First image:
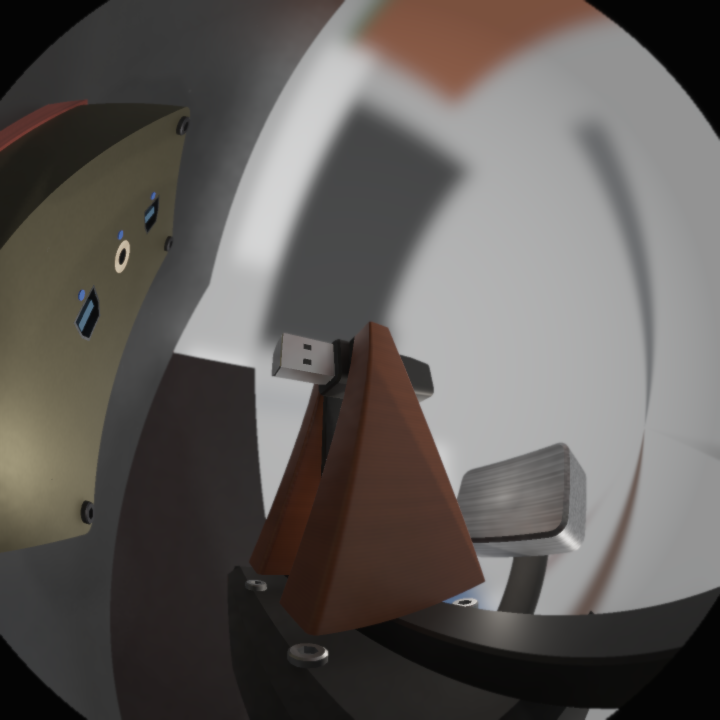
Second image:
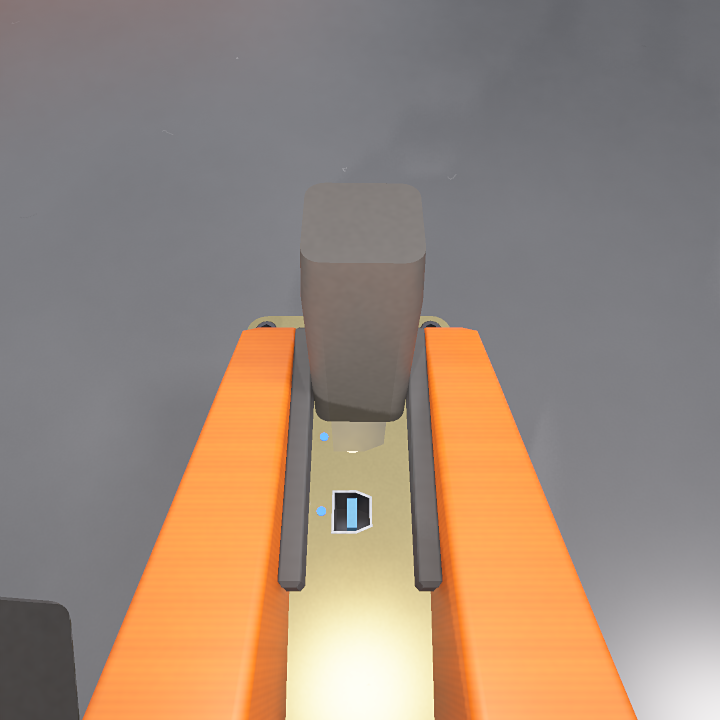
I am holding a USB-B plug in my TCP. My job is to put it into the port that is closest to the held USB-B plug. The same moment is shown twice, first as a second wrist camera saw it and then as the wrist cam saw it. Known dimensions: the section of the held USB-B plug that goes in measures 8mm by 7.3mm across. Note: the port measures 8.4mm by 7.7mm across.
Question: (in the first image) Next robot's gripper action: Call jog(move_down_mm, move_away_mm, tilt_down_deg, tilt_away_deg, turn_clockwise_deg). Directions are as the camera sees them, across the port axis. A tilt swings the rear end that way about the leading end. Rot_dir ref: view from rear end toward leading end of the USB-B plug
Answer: jog(-0.8, -1.4, 0, -1, 0)
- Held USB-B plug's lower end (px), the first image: (276, 357)
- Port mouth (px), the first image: (89, 315)
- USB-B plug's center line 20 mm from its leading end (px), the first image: (357, 373)
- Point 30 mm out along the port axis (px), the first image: (219, 342)
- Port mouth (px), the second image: (351, 511)
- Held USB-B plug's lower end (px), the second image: (358, 427)
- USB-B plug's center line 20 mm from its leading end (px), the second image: (360, 352)
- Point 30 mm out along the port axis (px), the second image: (349, 459)
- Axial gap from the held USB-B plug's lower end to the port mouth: 42.3 mm
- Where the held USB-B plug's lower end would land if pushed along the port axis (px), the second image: (359, 511)
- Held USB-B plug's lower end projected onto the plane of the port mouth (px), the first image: (91, 320)
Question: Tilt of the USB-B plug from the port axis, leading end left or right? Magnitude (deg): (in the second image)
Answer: 1° left
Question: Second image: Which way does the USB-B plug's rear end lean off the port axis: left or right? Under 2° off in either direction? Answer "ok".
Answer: ok
